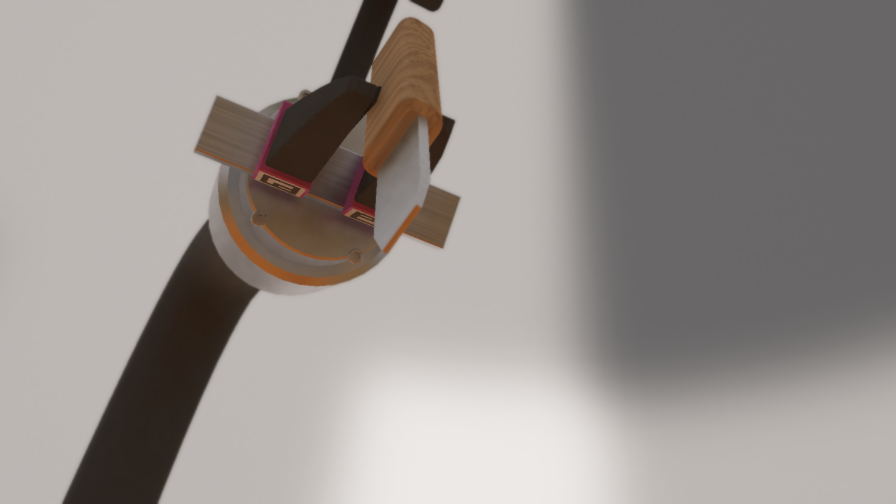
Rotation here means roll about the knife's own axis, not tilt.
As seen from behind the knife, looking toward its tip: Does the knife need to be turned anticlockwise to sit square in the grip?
no
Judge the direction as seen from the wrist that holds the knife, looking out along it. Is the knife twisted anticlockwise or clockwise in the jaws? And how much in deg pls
anticlockwise, 9°
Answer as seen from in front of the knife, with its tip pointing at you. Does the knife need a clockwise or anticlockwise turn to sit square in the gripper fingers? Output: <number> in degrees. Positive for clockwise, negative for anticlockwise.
-9
